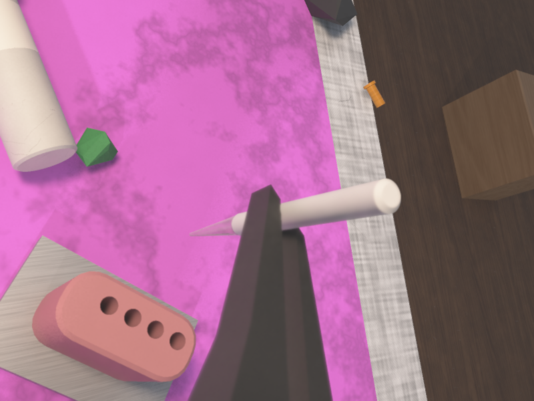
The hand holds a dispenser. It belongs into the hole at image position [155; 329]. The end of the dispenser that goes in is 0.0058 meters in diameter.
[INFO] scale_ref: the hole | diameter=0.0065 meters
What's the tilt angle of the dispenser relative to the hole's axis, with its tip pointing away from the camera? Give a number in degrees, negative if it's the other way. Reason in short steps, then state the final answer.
If it were straight, the dispenser would be seen about 29° from end-on
It's seen about 22° from end-on
Its tail end leans 29 - 22 = 7° towards the camera, so its tip points away from the camera
Final answer: +7
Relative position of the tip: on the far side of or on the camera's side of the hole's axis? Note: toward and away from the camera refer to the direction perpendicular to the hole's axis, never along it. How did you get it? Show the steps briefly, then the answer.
Tip at [190, 234], hole at [155, 329]
Gap along the axis ≈ 29.8 mm
Pushed straight in, it lands at [157, 251]
Its miss has a component of 25.4 px away from the camera
Scale that way ≈ 2.55 px/mm
Offset = 25.4 / 2.55 = 10.0 mm
Final answer: Far side
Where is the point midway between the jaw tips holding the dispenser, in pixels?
[278, 211]
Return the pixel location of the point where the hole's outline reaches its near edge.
[147, 332]
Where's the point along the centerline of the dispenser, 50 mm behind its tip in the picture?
[263, 220]
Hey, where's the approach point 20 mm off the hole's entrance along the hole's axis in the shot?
[178, 325]
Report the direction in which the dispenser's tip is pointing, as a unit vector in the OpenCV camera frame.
[-0.49, 0.13, 0.86]
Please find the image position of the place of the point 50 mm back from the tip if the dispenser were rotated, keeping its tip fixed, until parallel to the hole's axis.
[274, 192]
